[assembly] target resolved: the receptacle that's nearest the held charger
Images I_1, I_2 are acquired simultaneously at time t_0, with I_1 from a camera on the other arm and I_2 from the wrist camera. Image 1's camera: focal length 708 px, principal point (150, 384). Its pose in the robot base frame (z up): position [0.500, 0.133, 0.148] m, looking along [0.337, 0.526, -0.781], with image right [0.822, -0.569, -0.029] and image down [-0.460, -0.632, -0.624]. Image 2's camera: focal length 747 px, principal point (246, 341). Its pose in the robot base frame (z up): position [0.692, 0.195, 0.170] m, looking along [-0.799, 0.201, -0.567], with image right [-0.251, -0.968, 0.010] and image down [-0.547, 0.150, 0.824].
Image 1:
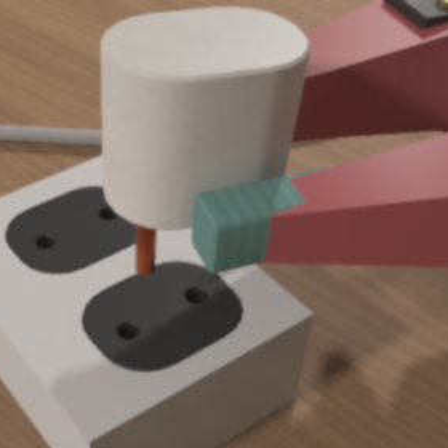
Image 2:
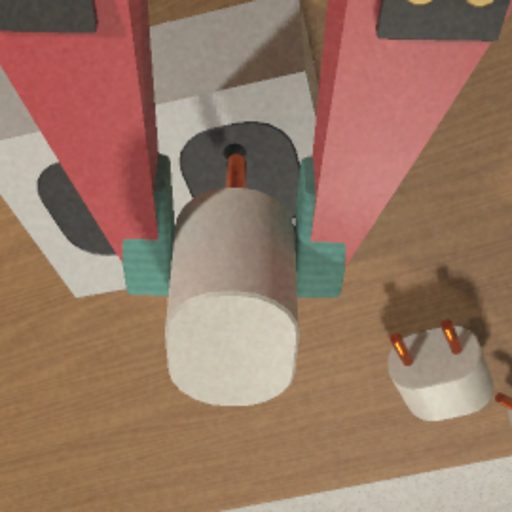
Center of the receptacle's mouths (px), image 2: (244, 181)
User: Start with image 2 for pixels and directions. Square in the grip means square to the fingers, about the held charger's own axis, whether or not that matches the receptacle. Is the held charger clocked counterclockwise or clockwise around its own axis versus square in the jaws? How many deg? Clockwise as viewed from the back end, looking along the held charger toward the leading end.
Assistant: 0.0°
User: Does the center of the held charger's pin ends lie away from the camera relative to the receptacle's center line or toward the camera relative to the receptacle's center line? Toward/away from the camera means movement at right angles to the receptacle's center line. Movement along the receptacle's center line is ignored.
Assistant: Toward
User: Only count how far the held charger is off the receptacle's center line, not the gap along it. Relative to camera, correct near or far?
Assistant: Far
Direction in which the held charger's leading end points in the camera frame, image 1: [-0.04, 0.66, 0.75]
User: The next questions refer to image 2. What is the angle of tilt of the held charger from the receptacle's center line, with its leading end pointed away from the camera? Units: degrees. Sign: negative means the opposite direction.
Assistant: 4.4
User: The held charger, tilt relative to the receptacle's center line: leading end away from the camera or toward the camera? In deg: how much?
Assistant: Away, 4.4°
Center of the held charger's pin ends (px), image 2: (236, 194)
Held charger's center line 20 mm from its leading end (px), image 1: (193, 183)
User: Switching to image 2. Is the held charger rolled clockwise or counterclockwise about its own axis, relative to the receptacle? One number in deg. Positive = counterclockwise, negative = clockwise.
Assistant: -15.8
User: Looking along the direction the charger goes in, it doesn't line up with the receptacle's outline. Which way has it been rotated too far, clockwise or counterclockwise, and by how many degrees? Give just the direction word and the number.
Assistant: clockwise 15.8
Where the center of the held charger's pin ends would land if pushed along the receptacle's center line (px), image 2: (236, 161)
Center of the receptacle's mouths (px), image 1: (162, 312)
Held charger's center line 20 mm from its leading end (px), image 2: (234, 254)
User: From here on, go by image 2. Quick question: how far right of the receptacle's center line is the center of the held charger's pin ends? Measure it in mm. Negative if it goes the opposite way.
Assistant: -2.1
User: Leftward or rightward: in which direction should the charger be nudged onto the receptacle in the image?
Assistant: Rightward
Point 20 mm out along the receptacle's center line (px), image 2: (245, 240)
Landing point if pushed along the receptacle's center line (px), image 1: (185, 299)
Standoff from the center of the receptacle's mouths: 11.1 mm
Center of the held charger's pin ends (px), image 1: (185, 262)
